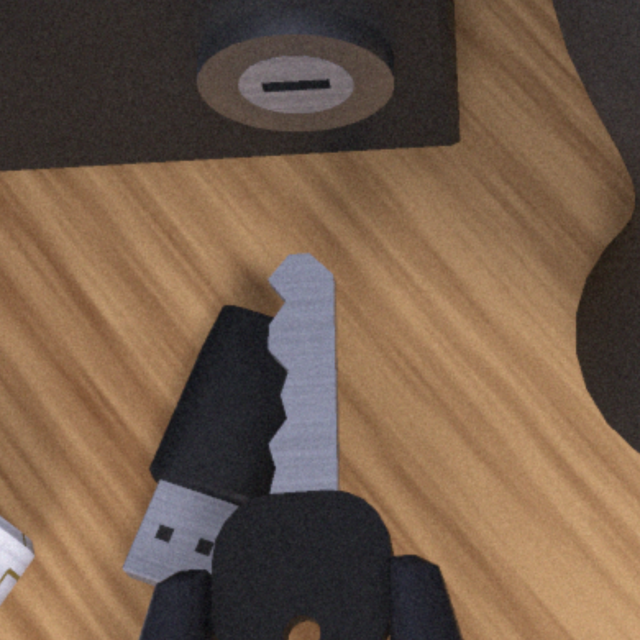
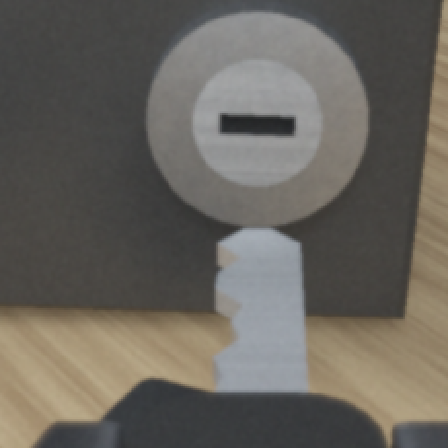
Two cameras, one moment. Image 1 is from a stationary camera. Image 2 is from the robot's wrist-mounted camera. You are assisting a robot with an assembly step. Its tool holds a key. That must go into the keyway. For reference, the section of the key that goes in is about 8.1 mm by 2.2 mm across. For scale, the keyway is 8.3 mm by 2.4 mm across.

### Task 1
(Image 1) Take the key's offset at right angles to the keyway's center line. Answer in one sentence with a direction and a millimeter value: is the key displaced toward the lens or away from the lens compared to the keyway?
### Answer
It is displaced 2.2 mm away from the lens.

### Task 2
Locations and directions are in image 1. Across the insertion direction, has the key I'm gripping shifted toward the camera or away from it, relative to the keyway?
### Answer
It has shifted away from the camera.
